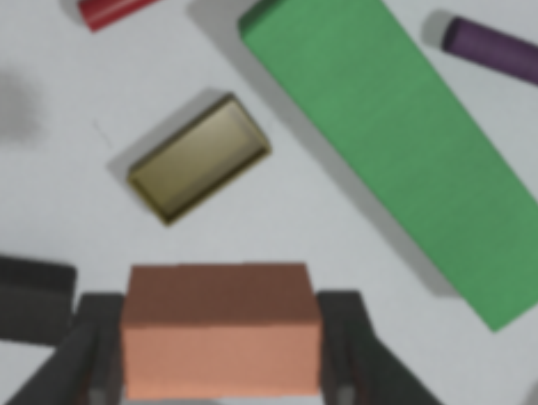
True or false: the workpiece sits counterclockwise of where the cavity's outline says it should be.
False.
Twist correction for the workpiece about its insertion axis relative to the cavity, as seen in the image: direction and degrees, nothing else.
counterclockwise 36°
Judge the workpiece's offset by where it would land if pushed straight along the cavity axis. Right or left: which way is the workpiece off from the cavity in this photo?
It's off to the right.
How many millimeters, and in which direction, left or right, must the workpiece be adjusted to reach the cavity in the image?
3 mm, left
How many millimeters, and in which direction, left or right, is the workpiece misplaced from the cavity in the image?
3 mm, right
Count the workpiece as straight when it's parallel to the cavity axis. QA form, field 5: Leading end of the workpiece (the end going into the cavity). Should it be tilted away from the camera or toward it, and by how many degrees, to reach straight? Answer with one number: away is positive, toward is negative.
-2°
